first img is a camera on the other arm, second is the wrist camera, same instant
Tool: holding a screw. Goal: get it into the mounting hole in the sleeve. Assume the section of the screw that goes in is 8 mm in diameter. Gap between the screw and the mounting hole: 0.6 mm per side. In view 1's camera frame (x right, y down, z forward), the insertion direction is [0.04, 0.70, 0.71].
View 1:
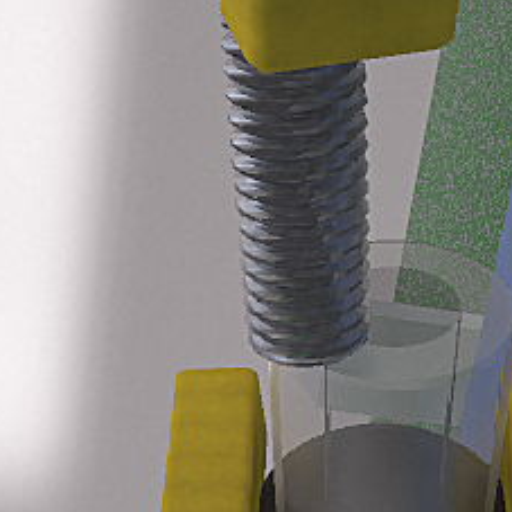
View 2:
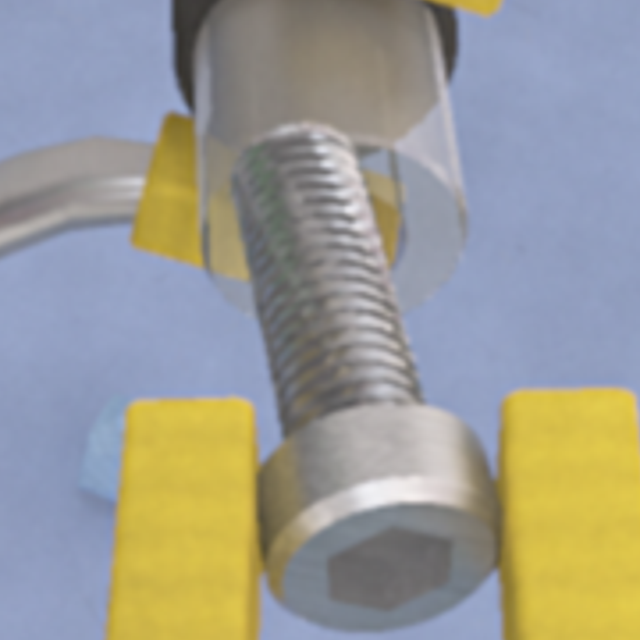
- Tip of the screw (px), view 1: (308, 336)
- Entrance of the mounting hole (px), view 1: (392, 305)
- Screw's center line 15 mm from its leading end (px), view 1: (296, 100)
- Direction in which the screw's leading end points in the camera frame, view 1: [0.06, 0.77, 0.64]
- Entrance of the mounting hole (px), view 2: (334, 244)
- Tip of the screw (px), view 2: (294, 172)
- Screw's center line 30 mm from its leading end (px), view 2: (389, 567)
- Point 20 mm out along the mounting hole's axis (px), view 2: (358, 490)
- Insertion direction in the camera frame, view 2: [-0.03, -0.81, 0.58]
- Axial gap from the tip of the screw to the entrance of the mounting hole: 0.5 mm
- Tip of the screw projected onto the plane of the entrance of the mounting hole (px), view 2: (293, 166)
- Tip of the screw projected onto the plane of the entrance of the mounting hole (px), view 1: (308, 343)
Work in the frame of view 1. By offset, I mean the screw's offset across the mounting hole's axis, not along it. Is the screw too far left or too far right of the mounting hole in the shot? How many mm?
Left, 5.5 mm
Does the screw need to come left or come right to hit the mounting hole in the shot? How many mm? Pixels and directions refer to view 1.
Right, 5.5 mm
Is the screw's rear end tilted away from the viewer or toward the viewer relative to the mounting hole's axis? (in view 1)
Away
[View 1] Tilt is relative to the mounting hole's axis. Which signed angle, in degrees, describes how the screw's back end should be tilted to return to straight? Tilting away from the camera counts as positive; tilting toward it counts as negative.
-6°
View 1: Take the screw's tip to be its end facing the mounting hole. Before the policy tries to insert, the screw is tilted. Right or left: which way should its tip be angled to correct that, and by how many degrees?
Left, 2 degrees
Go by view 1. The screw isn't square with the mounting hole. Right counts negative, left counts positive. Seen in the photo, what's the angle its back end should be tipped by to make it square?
-2°
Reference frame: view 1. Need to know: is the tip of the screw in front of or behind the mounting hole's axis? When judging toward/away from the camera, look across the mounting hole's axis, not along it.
In front
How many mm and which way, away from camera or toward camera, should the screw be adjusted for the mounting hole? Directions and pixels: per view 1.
4.3 mm away from the camera.
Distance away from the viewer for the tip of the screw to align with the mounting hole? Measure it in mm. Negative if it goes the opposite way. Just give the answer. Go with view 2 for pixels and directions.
6.6
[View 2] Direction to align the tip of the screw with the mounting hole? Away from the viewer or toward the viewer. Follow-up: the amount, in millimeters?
Away, 6.6 mm
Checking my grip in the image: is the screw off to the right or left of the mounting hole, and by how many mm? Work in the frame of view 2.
Left, 2.0 mm
